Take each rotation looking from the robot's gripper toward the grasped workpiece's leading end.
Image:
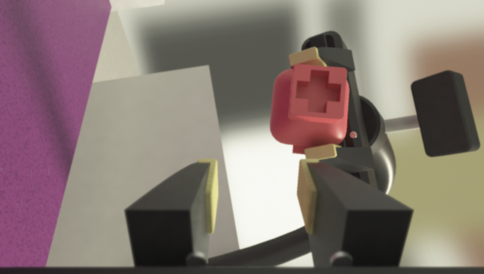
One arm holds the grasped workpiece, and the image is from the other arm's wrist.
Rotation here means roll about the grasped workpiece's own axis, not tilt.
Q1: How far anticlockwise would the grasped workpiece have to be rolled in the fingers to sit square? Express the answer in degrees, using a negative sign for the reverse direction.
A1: -14
